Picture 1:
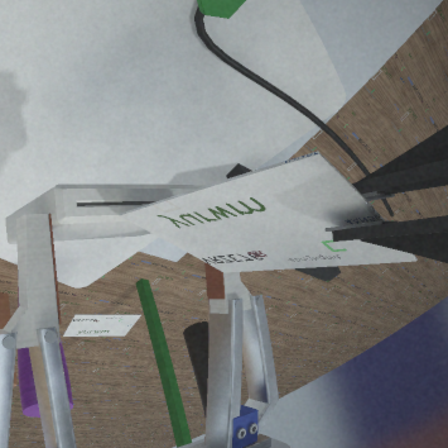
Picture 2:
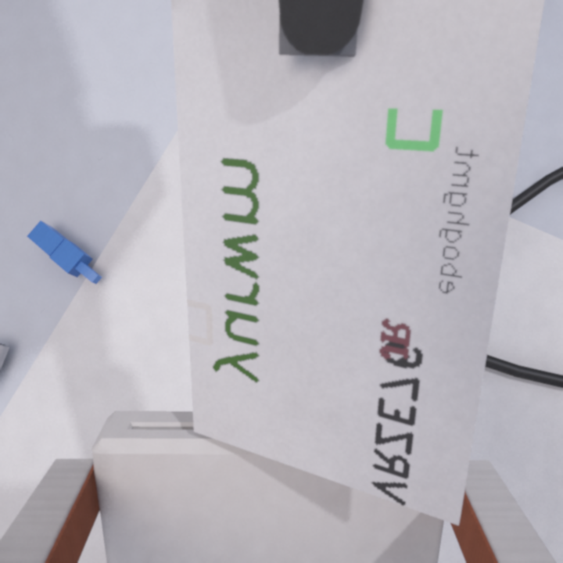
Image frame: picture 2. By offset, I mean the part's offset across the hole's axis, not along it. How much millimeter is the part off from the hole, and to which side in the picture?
12.0 mm to the right

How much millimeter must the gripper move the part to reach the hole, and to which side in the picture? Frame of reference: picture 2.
12.0 mm to the left

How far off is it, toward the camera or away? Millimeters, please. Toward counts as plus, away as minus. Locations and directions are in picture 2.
+16.8 mm

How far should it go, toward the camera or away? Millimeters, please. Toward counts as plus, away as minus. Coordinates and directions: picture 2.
-16.8 mm

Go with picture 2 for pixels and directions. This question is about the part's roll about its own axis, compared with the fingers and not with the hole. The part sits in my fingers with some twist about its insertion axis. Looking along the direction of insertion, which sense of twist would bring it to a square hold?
Counterclockwise

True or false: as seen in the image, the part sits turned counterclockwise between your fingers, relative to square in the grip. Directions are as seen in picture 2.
False

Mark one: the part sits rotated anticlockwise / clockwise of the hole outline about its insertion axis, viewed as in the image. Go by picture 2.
clockwise

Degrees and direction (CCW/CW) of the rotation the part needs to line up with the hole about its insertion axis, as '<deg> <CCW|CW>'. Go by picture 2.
27 CCW

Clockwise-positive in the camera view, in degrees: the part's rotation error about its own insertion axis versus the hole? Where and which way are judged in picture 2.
27°
